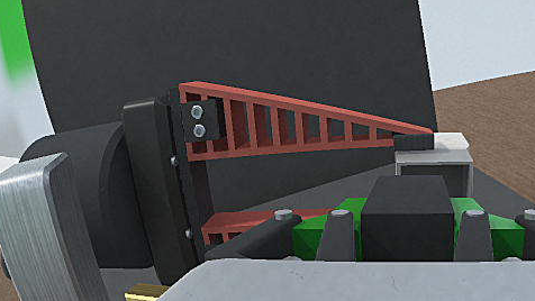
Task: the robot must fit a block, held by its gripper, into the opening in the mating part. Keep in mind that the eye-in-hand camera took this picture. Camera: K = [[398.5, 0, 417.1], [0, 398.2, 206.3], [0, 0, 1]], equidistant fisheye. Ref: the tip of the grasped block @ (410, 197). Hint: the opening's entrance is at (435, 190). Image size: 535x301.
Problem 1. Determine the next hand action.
Tilt the block's back end 6° away from the camera, pivoting on its tip. Shift the block 9.6 mm right. Then slide it straight in.
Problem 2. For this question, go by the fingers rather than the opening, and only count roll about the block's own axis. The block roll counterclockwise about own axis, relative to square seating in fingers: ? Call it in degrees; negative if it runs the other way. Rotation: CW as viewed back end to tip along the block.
0
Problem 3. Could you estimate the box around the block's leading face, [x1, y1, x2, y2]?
[379, 174, 442, 220]
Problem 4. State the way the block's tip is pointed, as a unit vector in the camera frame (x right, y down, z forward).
[0.00, -0.26, 0.97]
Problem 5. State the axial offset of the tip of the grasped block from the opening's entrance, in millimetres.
7.4 mm
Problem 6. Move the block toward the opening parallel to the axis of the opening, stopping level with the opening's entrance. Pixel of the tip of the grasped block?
(410, 191)
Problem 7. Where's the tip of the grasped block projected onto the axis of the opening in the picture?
(436, 196)
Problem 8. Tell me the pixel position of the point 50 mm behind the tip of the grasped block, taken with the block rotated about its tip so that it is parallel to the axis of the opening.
(410, 261)
